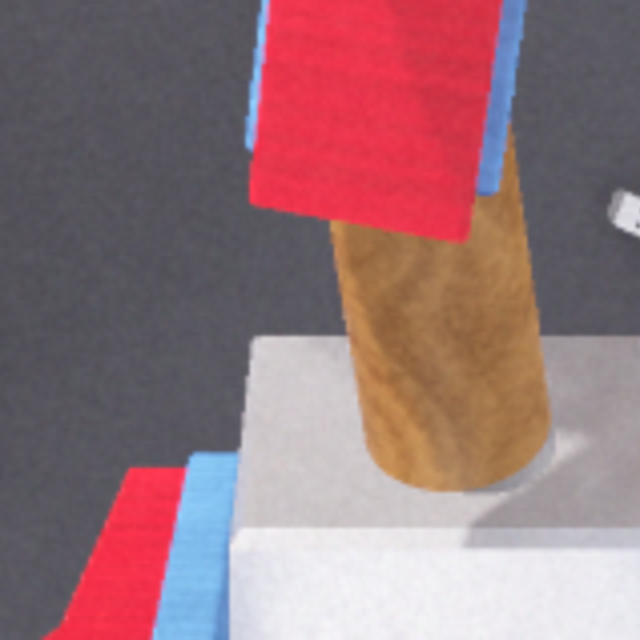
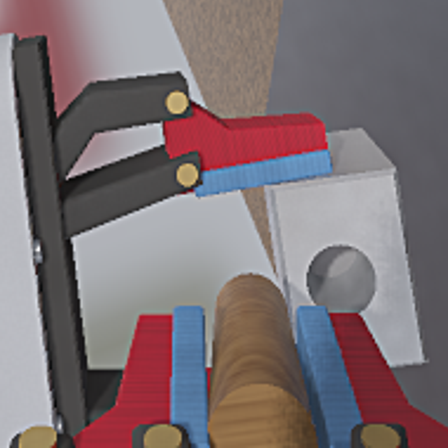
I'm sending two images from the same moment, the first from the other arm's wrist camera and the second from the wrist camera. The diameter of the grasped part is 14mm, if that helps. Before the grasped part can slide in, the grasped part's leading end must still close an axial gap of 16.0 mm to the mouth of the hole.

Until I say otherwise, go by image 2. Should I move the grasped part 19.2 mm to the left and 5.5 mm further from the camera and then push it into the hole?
Not yet. That move goes the wrong way. Tilt the grasped part's tail end 8° further from the camera, pivoting on its tip. Move the grasped part 19.2 mm to the right and 5.5 mm further from the camera. Then guide it straight in.
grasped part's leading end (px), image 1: (456, 421)
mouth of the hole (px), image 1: (473, 434)
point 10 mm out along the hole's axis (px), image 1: (474, 332)
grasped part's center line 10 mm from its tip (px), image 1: (438, 300)
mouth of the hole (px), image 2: (341, 281)
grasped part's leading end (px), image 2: (251, 312)
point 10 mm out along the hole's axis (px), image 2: (349, 301)
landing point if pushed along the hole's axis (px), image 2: (246, 278)
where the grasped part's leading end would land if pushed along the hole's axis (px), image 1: (454, 613)
